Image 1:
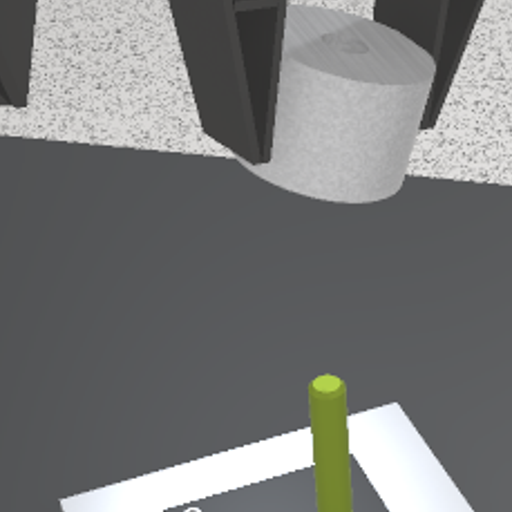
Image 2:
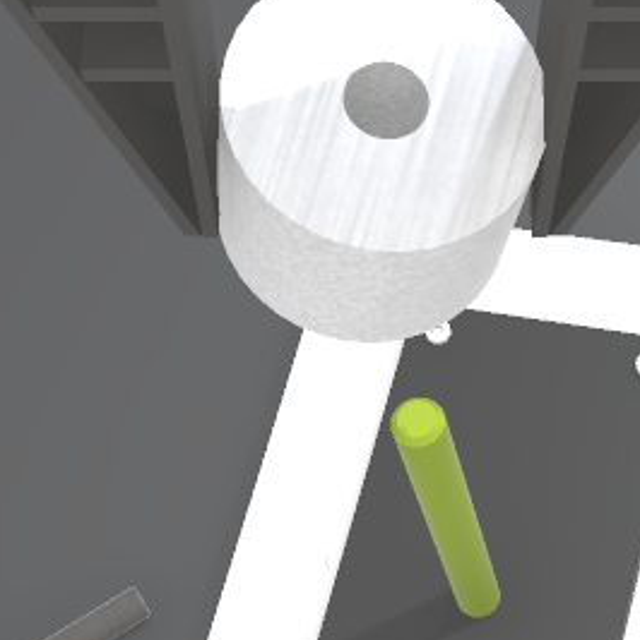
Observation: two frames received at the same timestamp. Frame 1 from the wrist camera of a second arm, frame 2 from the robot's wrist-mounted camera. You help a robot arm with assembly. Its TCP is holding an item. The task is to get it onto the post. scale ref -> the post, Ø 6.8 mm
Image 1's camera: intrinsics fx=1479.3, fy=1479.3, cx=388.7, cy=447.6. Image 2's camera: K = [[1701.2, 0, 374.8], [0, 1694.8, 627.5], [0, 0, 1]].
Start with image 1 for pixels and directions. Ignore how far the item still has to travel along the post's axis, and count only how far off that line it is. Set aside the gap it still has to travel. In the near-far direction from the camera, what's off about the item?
It's too far from the camera.
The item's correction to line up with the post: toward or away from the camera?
Toward
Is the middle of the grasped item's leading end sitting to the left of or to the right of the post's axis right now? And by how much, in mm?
1 mm right
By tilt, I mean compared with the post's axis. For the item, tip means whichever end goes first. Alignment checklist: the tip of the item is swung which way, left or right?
left
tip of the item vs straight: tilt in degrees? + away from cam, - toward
-5°
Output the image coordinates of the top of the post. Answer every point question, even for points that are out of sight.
(326, 383)
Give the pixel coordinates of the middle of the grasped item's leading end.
(315, 159)
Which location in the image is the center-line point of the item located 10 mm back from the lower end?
(330, 102)
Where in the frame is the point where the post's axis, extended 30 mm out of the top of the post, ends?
(317, 241)
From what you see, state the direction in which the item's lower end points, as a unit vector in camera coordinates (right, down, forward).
[-0.26, 0.79, 0.55]
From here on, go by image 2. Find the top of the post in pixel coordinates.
(416, 419)
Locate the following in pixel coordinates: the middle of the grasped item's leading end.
(363, 207)
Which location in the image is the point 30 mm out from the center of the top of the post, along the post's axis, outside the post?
(373, 294)
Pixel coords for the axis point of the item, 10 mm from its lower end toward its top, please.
(374, 156)
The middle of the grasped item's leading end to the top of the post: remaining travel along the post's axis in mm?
44 mm
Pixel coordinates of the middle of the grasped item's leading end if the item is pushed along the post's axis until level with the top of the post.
(429, 408)
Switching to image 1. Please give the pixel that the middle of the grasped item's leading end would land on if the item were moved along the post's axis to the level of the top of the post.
(329, 376)
